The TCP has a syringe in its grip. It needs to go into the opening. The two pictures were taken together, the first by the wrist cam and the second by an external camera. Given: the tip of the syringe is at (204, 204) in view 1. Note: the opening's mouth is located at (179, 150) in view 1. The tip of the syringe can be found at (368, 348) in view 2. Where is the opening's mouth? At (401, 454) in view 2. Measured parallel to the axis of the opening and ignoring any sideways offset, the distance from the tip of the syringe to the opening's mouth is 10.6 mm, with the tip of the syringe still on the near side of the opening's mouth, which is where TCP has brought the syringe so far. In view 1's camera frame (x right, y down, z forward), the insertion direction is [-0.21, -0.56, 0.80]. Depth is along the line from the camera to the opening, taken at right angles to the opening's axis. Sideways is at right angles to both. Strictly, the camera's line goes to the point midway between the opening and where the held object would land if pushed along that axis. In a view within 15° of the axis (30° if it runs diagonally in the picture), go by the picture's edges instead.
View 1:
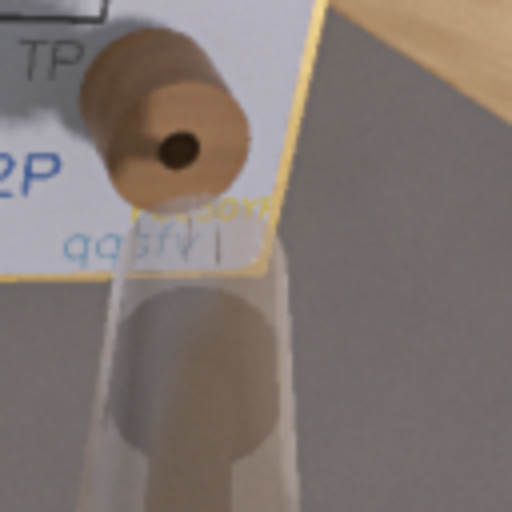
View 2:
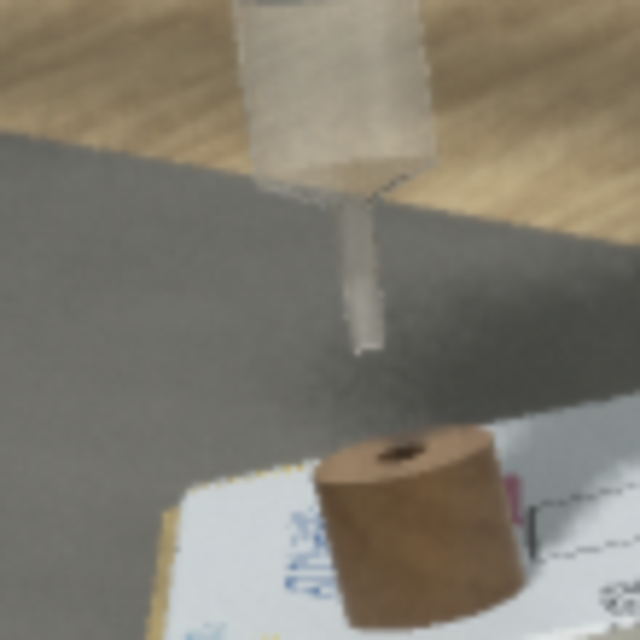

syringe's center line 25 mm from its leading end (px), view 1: (198, 313)
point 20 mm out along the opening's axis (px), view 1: (230, 244)
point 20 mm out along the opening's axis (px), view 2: (354, 249)
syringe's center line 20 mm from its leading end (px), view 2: (341, 137)
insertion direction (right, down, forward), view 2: [0.24, 0.96, 0.14]
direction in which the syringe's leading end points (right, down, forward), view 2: [0.11, 0.98, -0.17]
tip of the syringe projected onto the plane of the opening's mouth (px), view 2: (393, 456)
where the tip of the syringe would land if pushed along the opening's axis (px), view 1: (178, 156)
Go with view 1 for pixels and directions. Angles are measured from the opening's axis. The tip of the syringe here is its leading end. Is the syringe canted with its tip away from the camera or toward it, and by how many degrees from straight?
Tip away from the camera, 15°
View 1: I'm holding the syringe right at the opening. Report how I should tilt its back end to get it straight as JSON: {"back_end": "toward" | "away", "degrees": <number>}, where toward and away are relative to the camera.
{"back_end": "away", "degrees": 15}
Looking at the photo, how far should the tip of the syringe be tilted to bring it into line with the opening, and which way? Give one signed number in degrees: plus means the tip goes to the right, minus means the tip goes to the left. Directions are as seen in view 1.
-13°
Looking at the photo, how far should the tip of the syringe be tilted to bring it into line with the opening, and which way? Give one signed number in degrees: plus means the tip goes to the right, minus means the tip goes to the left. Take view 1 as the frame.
-13°
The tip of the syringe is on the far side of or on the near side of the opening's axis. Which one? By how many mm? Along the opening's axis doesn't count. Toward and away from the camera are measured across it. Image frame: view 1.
0.7 mm to the far side
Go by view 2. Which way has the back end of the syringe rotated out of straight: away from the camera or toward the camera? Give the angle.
Away from the camera, 18°
